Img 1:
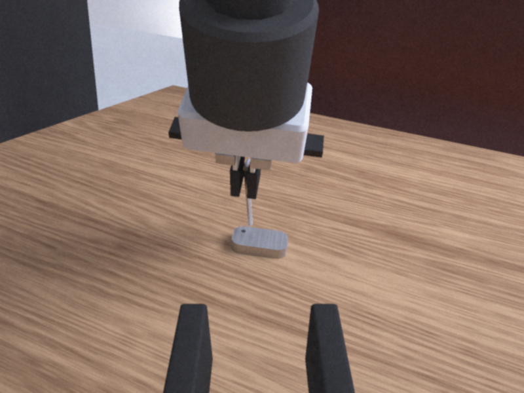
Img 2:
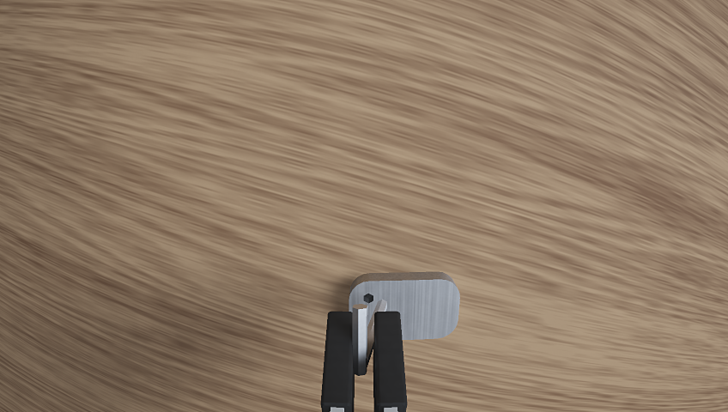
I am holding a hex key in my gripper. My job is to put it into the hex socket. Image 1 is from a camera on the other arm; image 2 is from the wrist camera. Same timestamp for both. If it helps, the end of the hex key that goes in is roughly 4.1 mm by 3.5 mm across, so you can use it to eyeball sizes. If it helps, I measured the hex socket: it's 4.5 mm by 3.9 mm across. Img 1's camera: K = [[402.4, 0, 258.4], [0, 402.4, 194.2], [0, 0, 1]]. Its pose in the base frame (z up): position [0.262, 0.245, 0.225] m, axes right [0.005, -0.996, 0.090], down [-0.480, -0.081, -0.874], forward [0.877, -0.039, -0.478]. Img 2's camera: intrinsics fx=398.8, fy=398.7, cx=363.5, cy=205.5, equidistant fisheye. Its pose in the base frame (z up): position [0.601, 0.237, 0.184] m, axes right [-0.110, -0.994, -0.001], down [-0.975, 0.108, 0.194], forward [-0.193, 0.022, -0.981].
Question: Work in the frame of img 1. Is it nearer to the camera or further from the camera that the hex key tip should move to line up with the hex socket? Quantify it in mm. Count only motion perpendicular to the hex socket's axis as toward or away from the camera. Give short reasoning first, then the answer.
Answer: Img 1: tip at (250, 224), hex socket at (243, 231)
Img 2: tip at (382, 303), hex socket at (368, 298)
Let g be the gap along the axis, d the offset away from img 1's camera, and s the offset to the right in img 1
s ≈ 5.2 mm
In img 1 it looks 5.5 mm out along the axis: 0.83 g + 0.56 d - 0.01 s = 5.5
In img 2 it looks 2.3 mm out along the axis: 0.41 g - 0.91 d - 0.06 s = 2.3
Solving: g = 6.6 mm, d = 0.1 mm
Final answer: nearer, 0.1 mm

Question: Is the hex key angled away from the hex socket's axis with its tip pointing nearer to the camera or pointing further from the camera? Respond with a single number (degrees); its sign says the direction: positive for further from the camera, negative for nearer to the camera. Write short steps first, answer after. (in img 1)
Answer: Tip at (250, 224)
50 mm back along its center line: (245, 166)
If it were straight, that would be at (255, 168)
The difference has a component of 2.8 px further from the camera
At about 0.56 px/mm, that's 2.8 / 0.56 = 5.0 mm
Its rear end leans asin(5.0 / 50) = 6° that way, so its tip points nearer to the camera
Final answer: -6

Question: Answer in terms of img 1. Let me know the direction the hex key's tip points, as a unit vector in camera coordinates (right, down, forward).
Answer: [0.07, 0.92, 0.38]

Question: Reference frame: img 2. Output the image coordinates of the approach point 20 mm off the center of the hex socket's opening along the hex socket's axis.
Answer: (369, 322)

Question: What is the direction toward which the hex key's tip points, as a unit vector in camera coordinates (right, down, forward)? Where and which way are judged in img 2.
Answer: [0.17, -0.11, 0.98]

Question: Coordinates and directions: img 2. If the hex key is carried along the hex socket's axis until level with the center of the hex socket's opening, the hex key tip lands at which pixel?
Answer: (381, 296)

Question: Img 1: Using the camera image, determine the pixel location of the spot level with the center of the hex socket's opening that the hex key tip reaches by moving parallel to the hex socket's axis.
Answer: (249, 231)
